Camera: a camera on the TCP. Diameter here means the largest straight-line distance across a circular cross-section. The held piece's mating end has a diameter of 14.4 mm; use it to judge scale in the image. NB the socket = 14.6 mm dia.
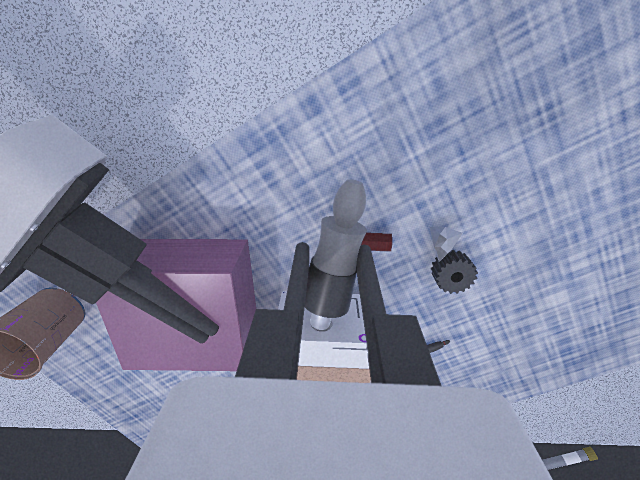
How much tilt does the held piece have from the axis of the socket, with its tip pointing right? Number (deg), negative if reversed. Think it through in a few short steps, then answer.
Tip at (319, 323)
50 mm back along its center line: (334, 262)
If it were straight, that would be at (321, 262)
The difference has a component of 12.8 px right
At about 1.55 px/mm, that's 12.8 / 1.55 = 8.3 mm
Its rear end leans asin(8.3 / 50) = 10° that way, so its tip points left
So: -10
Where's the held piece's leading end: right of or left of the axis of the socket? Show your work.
Tip at (319, 323), socket at (321, 323)
Gap along the axis ≈ 3.9 mm
Pushed straight in, it lands at (319, 327)
Its miss has a component of 2.1 px left
Scale that way ≈ 1.39 px/mm
Offset = 2.1 / 1.39 = 1.5 mm
So: Left
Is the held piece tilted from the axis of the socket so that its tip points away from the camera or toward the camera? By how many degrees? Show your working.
If it were straight, the held piece would be seen about 49° from end-on
It's seen about 52° from end-on
Its rear end leans 52 - 49 = 3° away from the camera, so its tip points toward the camera
So: 3° toward
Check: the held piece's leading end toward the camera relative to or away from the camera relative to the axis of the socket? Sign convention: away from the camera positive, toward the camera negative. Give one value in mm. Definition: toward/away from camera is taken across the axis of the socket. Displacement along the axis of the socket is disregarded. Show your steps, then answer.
Tip at (319, 323), socket at (321, 323)
Gap along the axis ≈ 3.9 mm
Pushed straight in, it lands at (319, 327)
Its miss has a component of 3.9 px toward the camera
Scale that way ≈ 0.95 px/mm
Offset = 3.9 / 0.95 = 4.1 mm
So: -4.1
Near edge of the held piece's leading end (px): (319, 329)
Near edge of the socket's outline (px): (321, 330)
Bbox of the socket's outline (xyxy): [311, 317, 331, 330]
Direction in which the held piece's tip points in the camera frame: [-0.20, 0.89, 0.40]
